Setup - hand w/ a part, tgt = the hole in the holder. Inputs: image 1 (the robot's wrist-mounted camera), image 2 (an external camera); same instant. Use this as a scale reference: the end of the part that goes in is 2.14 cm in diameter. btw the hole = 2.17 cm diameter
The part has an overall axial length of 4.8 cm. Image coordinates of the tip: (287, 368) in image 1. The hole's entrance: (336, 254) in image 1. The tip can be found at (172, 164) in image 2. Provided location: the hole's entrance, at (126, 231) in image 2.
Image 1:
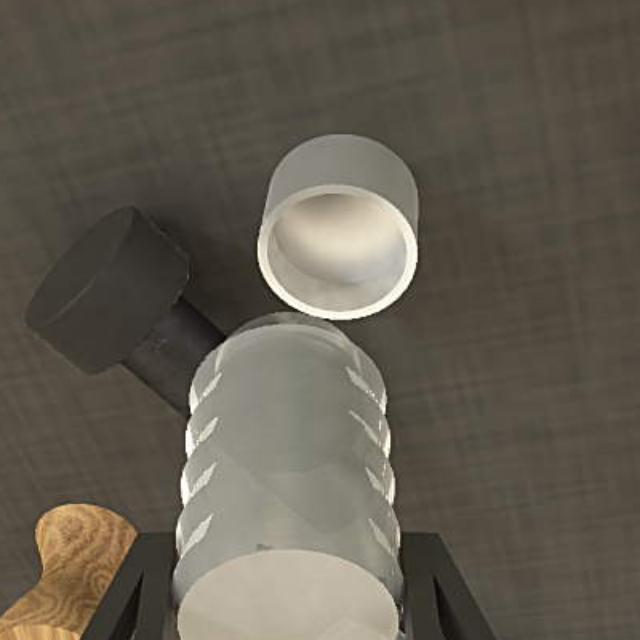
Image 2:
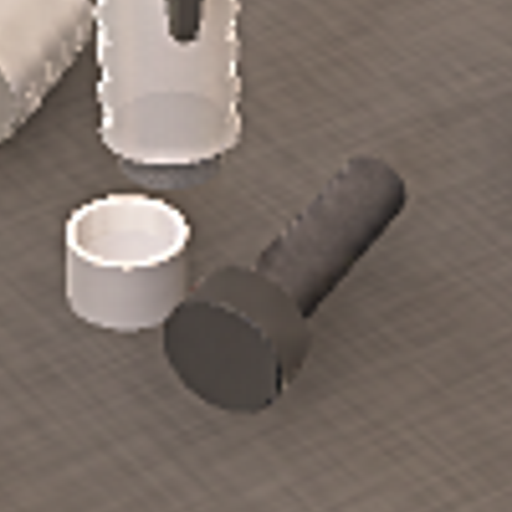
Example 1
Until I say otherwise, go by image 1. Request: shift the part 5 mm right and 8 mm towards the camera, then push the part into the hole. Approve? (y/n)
No. Tilt the part's rear end 5 degrees left, pivoting on its tip. Then make that move, and slide it straight in.
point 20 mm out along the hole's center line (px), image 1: (327, 331)
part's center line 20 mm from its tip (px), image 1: (287, 460)
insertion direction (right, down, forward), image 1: [0.09, -0.63, 0.77]
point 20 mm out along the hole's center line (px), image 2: (125, 151)
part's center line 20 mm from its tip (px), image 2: (169, 76)
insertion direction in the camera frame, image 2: [-0.02, 0.83, 0.55]
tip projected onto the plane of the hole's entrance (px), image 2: (171, 240)
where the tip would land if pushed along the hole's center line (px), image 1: (299, 294)
